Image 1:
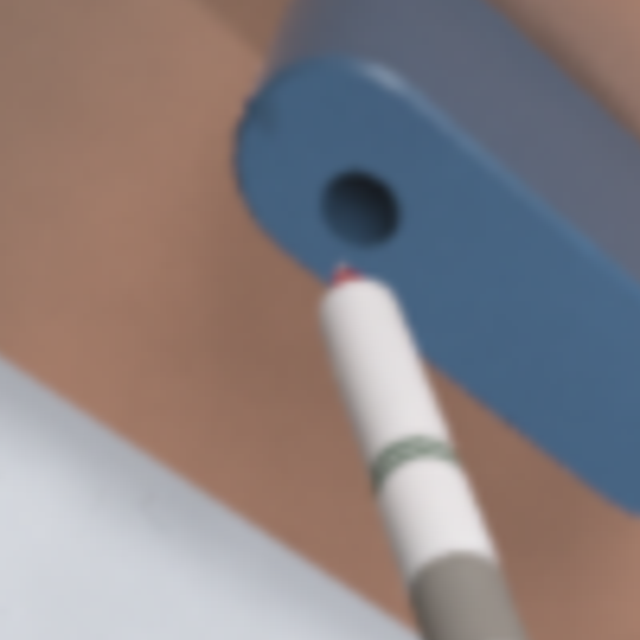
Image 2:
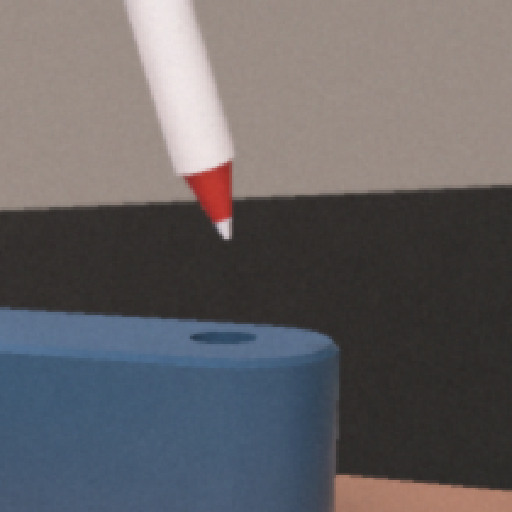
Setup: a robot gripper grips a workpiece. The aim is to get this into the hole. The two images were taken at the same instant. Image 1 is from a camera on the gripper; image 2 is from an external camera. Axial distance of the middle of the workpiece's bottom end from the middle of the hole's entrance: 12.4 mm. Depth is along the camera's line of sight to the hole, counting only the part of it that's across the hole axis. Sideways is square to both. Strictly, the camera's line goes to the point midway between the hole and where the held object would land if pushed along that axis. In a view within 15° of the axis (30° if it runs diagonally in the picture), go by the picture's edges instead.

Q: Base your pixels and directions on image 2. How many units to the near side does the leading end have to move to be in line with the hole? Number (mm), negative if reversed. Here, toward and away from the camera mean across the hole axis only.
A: 0.1
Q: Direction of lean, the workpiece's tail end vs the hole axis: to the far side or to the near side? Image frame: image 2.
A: Near side
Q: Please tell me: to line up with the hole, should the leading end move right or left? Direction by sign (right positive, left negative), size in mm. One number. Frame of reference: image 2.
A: -0.2
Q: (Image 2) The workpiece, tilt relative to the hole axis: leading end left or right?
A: Right
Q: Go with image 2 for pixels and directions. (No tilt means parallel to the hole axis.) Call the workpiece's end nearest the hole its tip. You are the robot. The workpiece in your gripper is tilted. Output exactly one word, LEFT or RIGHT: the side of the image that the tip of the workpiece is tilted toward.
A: RIGHT
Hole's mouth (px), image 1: [360, 209]
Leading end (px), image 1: [341, 269]
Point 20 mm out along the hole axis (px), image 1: [332, 308]
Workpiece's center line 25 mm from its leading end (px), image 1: [388, 402]
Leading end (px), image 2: [227, 237]
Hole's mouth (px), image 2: [223, 337]
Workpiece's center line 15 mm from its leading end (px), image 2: [193, 123]
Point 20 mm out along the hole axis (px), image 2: [226, 176]
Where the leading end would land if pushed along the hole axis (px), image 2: [225, 337]
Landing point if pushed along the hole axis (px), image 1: [357, 209]
